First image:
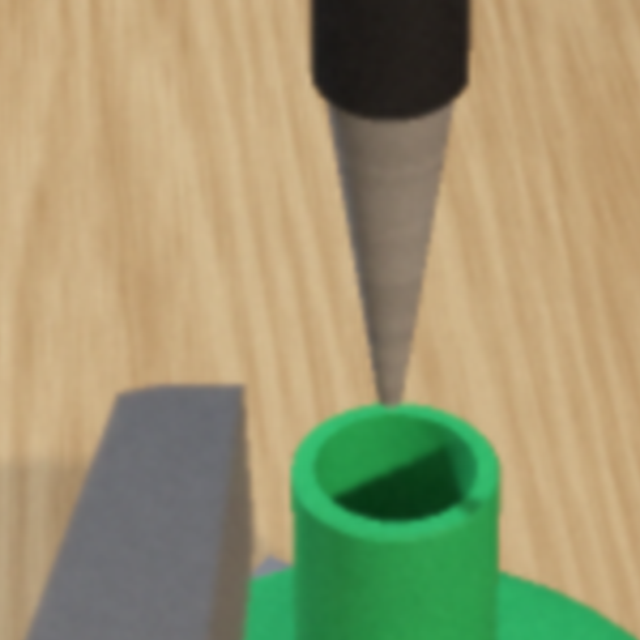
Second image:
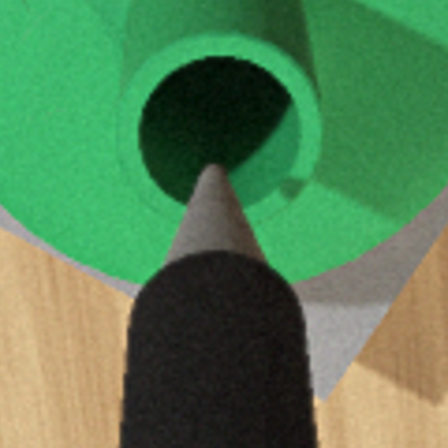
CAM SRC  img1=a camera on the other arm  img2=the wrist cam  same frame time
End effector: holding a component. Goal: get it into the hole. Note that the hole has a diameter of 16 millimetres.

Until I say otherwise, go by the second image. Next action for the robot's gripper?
It's lined up and straight, so slide it straight in.
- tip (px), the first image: [389, 399]
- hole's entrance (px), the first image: [395, 467]
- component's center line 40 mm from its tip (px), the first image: [390, 43]
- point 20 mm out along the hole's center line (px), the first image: [396, 302]
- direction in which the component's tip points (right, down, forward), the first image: [0.02, 0.85, 0.52]
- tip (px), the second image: [213, 176]
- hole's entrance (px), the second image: [219, 135]
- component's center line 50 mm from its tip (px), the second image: [217, 405]
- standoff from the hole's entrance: 9.2 mm
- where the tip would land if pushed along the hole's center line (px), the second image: [213, 145]
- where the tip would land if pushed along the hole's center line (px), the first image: [389, 473]
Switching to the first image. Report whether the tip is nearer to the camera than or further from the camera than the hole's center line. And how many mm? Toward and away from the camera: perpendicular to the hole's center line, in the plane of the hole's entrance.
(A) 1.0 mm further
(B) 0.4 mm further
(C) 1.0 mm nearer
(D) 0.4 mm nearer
C
